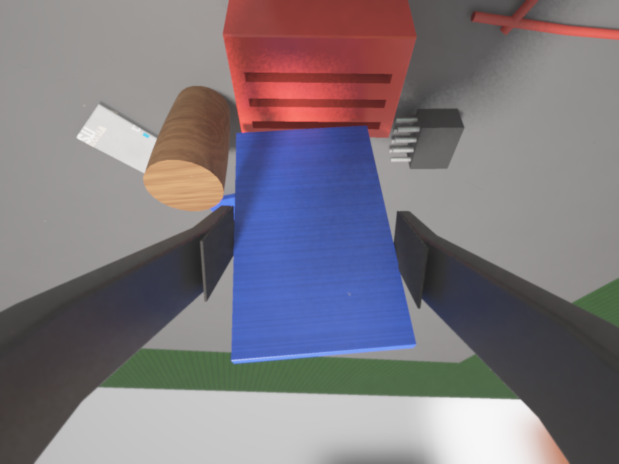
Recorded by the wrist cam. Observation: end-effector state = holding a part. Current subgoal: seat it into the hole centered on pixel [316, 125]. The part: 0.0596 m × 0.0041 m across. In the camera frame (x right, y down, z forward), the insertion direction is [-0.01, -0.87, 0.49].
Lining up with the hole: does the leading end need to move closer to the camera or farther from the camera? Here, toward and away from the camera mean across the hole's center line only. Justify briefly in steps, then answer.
Leading end at [302, 132], hole at [316, 125]
Gap along the axis ≈ 5.7 mm
Pushed straight in, it lands at [302, 123]
Its miss has a component of 2.0 px closer to the camera
Scale that way ≈ 1.59 px/mm
Offset = 2.0 / 1.59 = 1.3 mm
So: farther

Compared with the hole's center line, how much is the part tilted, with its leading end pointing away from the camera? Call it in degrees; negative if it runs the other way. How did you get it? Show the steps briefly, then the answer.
Leading end at [302, 132]
50 mm back along its center line: [311, 224]
If it were straight, that would be at [301, 225]
The difference has a component of 0.9 px closer to the camera
At about 1.3 px/mm, that's 0.9 / 1.3 = 0.7 mm
Its back end leans asin(0.7 / 50) = 1° that way, so its leading end points farther from the camera
So: 1

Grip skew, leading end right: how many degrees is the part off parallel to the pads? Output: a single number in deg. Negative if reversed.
-7

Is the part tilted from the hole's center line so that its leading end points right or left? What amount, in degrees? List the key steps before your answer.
Leading end at [302, 132]
50 mm back along its center line: [311, 224]
If it were straight, that would be at [301, 225]
The difference has a component of 10.1 px right
At about 2.54 px/mm, that's 10.1 / 2.54 = 4.0 mm
Its back end leans asin(4.0 / 50) = 5° that way, so its leading end points left
So: left, 5 degrees

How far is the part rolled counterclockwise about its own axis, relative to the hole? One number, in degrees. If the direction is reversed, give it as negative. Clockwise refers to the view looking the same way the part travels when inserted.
1

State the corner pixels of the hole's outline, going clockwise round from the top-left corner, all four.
[251, 120], [381, 122], [379, 129], [253, 128]

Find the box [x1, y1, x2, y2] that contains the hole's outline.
[251, 120, 381, 129]

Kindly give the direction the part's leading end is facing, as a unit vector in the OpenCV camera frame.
[-0.09, -0.86, 0.51]
